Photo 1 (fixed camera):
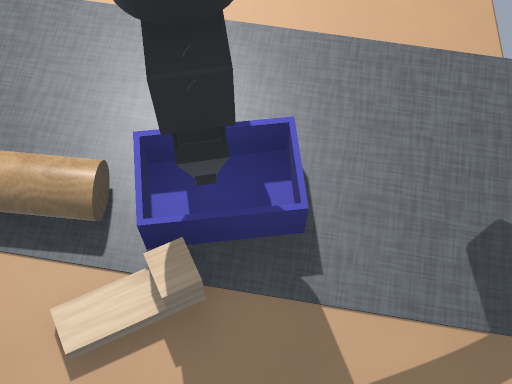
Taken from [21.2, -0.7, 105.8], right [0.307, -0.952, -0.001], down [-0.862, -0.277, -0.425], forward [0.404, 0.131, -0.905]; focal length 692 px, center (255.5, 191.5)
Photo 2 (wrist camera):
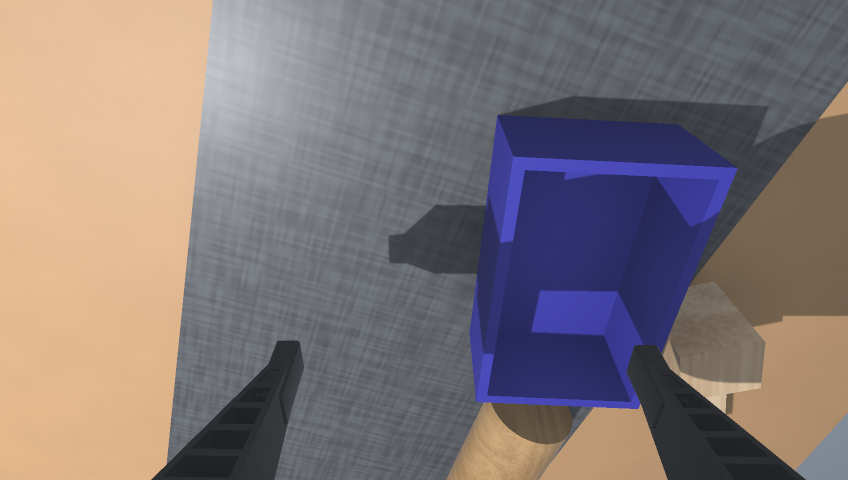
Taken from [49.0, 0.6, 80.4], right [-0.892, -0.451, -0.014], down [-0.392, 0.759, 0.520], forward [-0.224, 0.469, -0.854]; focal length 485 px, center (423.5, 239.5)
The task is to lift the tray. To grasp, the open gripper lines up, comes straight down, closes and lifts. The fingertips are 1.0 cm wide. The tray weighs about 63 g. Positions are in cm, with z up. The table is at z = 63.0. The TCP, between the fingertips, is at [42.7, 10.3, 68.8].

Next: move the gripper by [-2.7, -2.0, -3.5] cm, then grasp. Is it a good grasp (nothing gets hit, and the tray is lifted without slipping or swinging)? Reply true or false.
true

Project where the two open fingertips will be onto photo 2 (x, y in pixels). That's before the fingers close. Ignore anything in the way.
[407, 278] and [688, 281]

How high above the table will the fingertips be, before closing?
2.3 cm

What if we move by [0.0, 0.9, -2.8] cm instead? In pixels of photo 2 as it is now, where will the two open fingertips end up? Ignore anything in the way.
[310, 318] and [588, 322]

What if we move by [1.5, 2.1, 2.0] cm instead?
[218, 431] and [568, 436]

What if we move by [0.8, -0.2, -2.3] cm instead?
[298, 299] and [593, 302]

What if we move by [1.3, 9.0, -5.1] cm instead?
[240, 389] and [455, 392]

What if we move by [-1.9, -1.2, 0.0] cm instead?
[370, 350] and [701, 354]

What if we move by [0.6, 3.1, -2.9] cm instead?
[278, 348] and [542, 352]
